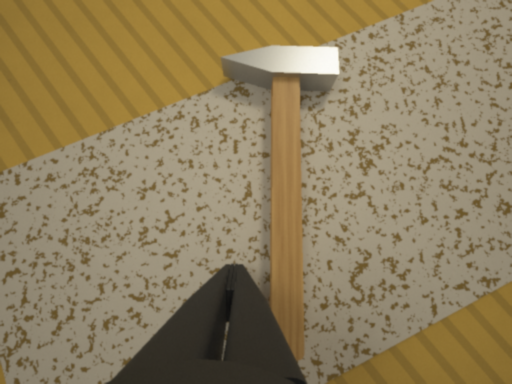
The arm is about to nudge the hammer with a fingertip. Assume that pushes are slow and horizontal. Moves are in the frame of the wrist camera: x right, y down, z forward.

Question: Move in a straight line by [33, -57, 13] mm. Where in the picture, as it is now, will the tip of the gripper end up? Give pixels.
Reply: [285, 185]

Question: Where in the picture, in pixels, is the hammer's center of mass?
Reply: [288, 84]

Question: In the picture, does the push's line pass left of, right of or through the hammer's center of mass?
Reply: Right of it

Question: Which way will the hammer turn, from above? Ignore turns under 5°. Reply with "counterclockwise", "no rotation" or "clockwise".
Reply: counterclockwise
